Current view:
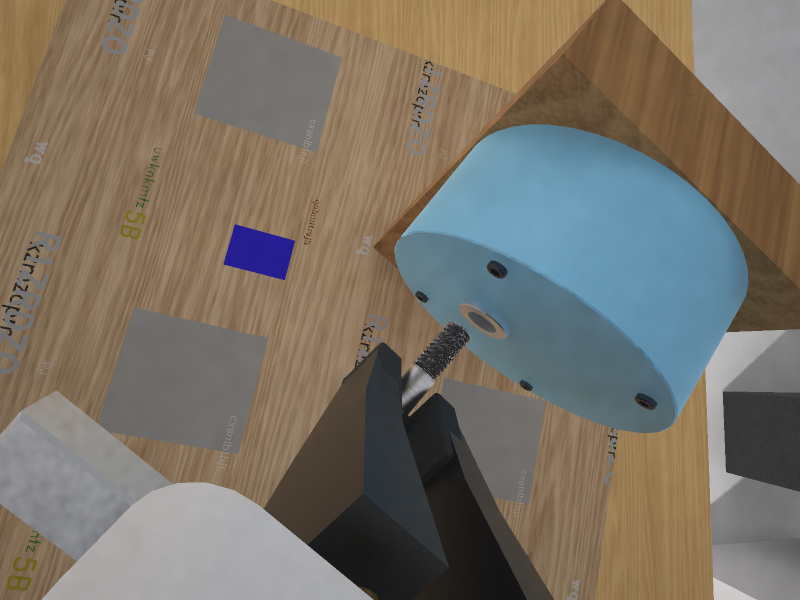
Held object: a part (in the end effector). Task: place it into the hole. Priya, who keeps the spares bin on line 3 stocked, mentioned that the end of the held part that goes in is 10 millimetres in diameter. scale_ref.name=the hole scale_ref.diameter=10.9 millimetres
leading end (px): (460, 329)
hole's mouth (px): (481, 322)
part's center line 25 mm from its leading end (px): (411, 387)
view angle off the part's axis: 77 degrees
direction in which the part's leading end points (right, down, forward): [0.66, -0.73, 0.20]
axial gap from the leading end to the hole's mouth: 5.4 mm
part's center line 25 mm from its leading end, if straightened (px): (415, 390)
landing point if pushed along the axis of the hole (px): (470, 316)
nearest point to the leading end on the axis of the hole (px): (472, 335)
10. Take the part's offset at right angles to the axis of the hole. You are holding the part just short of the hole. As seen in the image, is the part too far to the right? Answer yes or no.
No
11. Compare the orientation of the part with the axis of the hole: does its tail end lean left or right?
left
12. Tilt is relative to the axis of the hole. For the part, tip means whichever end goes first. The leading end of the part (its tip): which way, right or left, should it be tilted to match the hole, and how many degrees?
Left, 4°
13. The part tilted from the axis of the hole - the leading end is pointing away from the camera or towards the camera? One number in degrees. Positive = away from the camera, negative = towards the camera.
-2
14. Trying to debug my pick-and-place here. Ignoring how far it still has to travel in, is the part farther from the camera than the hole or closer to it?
Farther
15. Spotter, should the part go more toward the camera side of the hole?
Yes
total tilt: 5 degrees
